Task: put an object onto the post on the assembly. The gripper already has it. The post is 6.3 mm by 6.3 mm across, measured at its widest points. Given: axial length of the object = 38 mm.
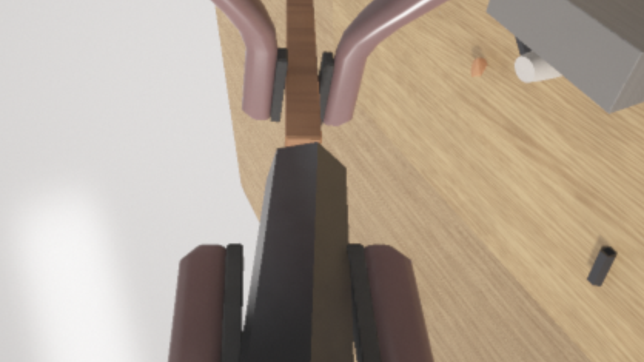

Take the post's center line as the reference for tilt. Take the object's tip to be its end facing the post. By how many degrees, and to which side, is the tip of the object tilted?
3° to the right

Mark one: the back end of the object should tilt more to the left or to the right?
right

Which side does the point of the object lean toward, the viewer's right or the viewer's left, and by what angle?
The viewer's right, 3°

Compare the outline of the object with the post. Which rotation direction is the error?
Counterclockwise

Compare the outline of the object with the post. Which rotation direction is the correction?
Clockwise

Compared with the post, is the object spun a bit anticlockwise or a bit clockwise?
anticlockwise

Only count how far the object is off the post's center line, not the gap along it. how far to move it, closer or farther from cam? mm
farther, 4.6 mm

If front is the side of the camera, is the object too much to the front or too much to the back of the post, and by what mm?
Too much to the front, 4.6 mm.

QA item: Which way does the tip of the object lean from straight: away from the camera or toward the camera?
The tip leans 11° away from the camera.

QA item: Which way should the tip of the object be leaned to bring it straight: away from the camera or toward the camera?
The tip should be leaned 11° toward the camera.

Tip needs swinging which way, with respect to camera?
Toward the camera.
